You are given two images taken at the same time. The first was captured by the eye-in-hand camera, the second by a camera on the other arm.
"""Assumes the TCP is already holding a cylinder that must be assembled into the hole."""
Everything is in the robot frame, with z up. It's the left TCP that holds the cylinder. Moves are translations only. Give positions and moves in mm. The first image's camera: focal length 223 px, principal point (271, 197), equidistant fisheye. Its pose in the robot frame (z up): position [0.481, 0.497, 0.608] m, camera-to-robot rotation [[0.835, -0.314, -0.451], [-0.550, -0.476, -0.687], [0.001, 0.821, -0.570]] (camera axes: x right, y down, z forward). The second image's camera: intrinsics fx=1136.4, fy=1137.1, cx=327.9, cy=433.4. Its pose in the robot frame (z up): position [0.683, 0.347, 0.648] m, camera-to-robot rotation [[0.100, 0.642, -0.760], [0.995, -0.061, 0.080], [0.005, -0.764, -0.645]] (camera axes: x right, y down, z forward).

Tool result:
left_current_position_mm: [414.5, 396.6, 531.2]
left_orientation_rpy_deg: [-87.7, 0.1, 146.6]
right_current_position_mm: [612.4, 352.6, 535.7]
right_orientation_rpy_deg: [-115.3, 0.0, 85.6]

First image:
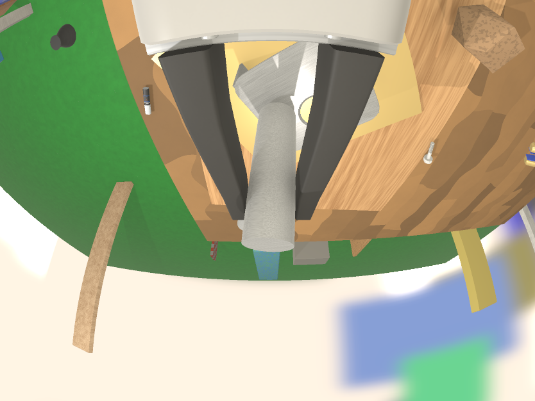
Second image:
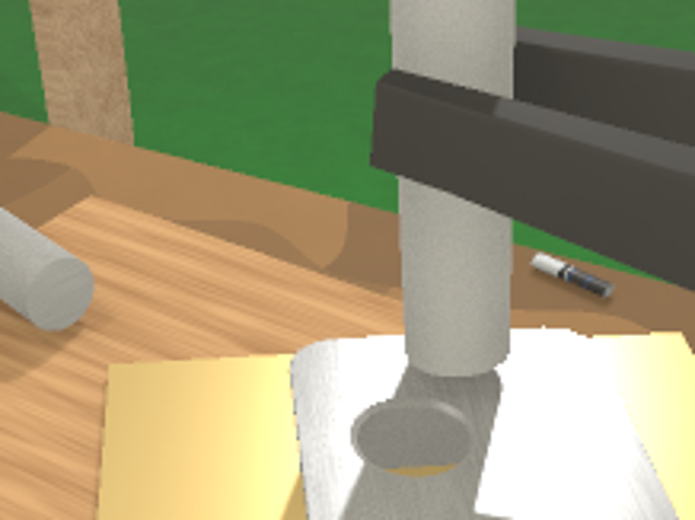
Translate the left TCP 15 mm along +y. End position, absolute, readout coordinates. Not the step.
[414.5, 411.6, 531.2]

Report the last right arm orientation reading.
[-115.3, 0.0, 85.6]
